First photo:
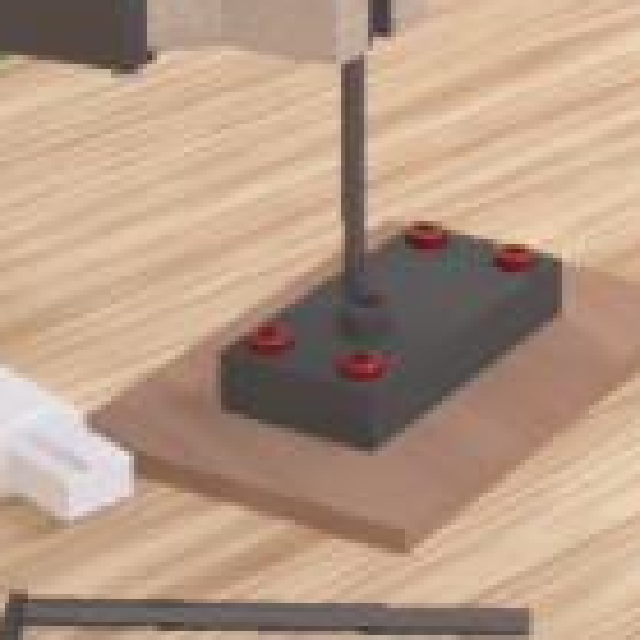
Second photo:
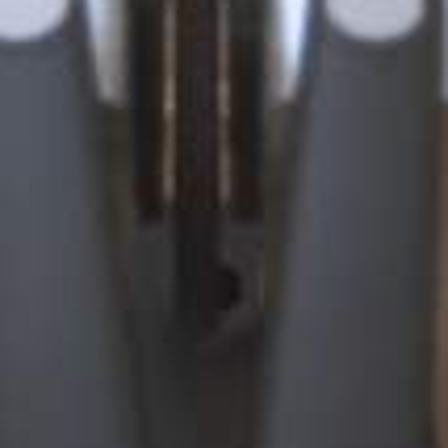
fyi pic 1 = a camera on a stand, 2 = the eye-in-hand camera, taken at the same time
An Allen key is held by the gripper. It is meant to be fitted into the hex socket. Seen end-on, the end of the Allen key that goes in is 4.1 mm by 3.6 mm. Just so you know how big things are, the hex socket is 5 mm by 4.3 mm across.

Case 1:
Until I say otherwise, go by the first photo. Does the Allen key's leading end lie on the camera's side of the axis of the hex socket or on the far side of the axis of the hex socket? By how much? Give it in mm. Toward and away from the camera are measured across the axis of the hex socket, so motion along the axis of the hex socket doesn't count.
far side, 3.0 mm
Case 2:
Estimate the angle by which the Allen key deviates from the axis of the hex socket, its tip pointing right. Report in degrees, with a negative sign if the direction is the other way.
-1
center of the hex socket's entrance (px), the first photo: [366, 301]
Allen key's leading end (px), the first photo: [354, 292]
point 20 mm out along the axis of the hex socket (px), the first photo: [363, 181]
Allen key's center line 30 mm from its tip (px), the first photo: [353, 111]
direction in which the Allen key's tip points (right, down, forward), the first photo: [-0.02, 0.95, 0.31]
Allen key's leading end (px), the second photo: [196, 319]
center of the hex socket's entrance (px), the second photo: [214, 287]
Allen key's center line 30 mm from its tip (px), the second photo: [196, 75]
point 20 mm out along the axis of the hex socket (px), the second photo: [220, 133]
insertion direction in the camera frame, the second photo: [-0.01, 0.72, 0.69]
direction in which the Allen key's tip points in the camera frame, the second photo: [0.00, 0.73, 0.68]
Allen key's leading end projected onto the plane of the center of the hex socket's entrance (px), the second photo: [196, 321]
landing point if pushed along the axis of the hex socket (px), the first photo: [354, 293]
